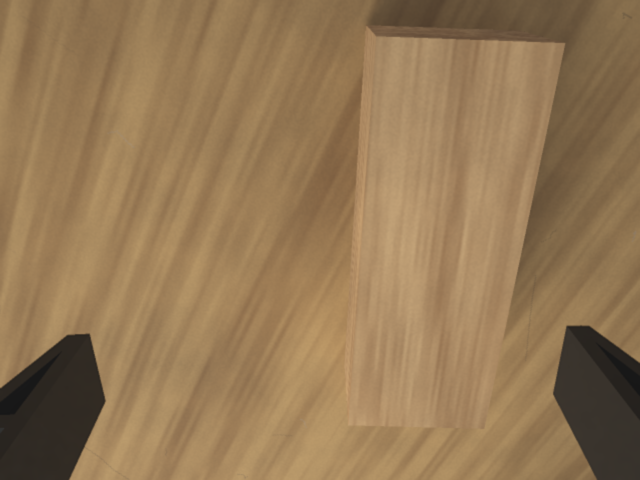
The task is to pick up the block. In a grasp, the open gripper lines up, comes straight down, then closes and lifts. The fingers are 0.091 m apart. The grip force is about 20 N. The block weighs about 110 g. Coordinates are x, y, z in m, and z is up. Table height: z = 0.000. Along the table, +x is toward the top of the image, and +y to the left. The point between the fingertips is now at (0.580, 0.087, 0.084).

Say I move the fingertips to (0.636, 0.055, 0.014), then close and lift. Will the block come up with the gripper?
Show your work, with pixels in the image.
Open fingertips: (273, 33) and (614, 25)
Their height above the table: 0.014 m
Way in: clear.
The fingers overlap it by 0.019 m from their tips.
Width at the pads: 0.044 m
Once gripped, the pads press on it head-on.
Weight: about 110 g
Center of mass: (429, 240), 0.059 m horizontally from the middle of where it's gripped
The pads can hold that.
Answer: Yes

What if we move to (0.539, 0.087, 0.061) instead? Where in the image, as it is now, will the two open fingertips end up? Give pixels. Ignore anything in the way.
(155, 436) and (497, 431)
